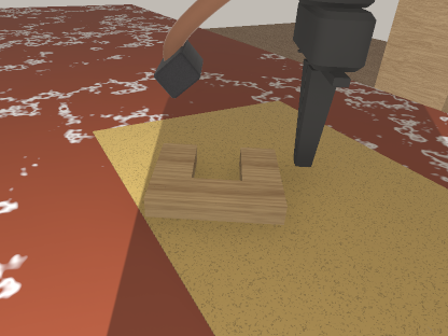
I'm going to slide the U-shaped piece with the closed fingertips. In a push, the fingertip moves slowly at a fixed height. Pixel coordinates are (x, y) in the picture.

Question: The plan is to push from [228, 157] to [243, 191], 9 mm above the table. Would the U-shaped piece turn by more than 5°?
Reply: Yes
